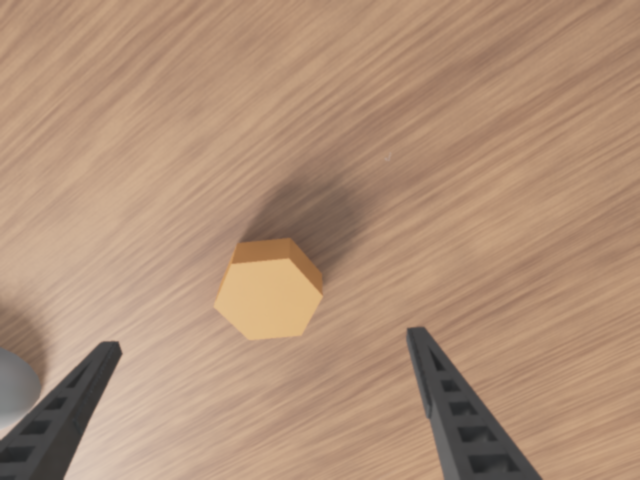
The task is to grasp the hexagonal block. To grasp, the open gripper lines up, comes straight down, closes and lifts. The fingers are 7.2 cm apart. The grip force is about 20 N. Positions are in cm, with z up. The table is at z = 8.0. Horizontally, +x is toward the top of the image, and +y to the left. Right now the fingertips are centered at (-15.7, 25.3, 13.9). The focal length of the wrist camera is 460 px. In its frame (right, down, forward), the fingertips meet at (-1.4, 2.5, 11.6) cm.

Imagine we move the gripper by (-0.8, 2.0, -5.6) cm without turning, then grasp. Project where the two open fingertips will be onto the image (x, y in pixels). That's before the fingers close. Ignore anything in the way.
(127, 257) and (323, 248)

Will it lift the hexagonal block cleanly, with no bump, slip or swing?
No.

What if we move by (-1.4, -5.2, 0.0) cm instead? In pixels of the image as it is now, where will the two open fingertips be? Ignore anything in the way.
(327, 384) and (595, 372)

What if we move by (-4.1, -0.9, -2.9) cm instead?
(200, 376) and (405, 367)

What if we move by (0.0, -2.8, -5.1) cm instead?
(254, 245) and (461, 235)

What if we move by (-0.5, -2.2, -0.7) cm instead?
(216, 343) and (480, 331)
